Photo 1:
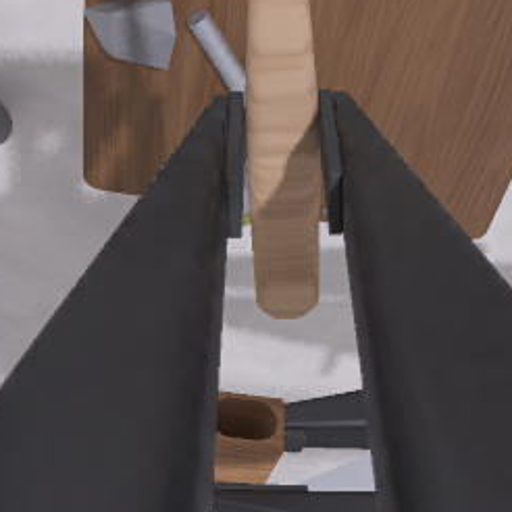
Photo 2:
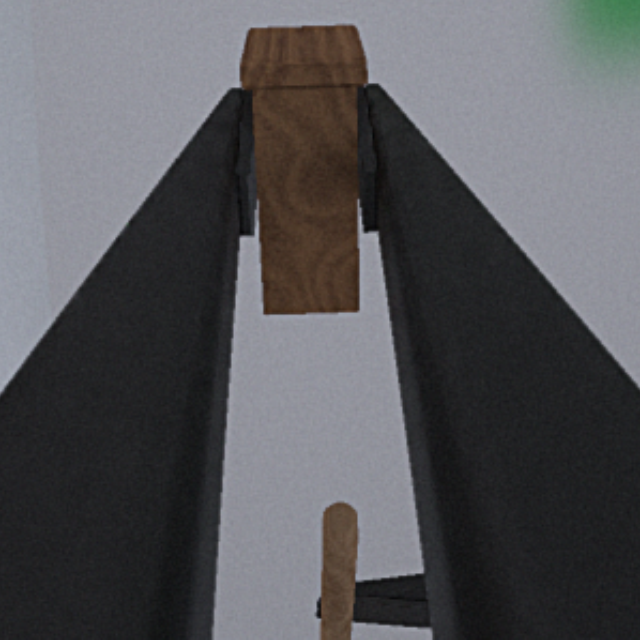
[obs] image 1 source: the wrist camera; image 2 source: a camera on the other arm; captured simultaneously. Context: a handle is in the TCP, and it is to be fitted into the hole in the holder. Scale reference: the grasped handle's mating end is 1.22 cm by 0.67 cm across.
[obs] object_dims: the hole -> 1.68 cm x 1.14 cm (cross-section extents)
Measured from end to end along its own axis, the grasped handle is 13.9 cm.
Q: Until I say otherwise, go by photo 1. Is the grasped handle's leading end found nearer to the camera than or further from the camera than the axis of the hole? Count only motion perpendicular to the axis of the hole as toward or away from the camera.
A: Nearer

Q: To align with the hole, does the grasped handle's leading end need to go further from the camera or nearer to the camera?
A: Further

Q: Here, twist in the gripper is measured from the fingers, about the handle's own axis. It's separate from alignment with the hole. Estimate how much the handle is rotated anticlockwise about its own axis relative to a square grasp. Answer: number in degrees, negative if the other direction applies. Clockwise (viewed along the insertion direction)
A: 2

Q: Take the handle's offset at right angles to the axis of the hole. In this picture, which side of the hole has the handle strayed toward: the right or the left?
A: It has strayed toward the left.

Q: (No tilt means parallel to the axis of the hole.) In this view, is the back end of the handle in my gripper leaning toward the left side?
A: Yes
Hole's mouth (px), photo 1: [243, 418]
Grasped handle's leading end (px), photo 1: [287, 311]
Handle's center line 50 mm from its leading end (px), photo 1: [281, 121]
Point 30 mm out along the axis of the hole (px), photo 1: [275, 353]
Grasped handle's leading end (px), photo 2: [340, 517]
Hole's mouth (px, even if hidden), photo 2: [310, 285]
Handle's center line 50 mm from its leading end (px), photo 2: [335, 634]
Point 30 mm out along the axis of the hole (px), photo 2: [315, 436]
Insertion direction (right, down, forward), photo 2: [-0.03, -0.97, -0.24]
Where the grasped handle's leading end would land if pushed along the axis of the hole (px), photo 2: [335, 276]
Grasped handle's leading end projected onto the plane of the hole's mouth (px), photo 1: [230, 432]

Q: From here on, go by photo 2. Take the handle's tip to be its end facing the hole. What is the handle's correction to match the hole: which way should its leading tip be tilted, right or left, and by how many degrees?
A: Left, 2 degrees

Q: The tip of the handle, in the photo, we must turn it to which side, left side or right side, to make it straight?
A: left
